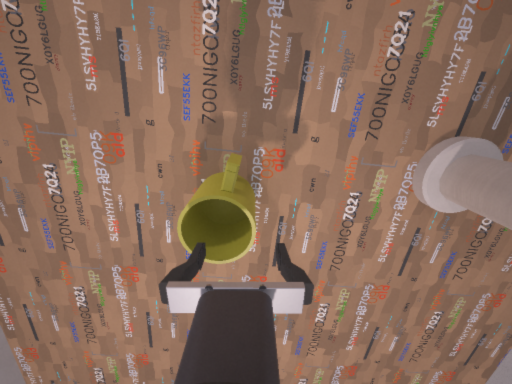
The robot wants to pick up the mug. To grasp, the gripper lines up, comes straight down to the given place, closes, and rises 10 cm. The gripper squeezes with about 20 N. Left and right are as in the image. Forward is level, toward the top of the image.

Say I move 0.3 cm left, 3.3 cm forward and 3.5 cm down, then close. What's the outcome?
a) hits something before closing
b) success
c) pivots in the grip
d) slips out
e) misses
a

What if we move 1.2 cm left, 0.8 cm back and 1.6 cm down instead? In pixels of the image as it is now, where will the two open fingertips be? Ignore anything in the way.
(197, 245) and (261, 246)

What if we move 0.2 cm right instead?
(207, 248) and (278, 249)

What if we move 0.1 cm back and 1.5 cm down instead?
(209, 240) and (274, 240)

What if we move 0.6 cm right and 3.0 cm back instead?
(215, 275) and (281, 275)

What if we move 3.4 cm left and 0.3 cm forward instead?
(167, 246) and (238, 246)

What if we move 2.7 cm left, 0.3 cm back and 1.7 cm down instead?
(181, 240) and (246, 241)

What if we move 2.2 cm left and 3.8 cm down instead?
(192, 227) and (252, 227)

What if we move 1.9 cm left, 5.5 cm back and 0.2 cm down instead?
(191, 294) and (254, 294)
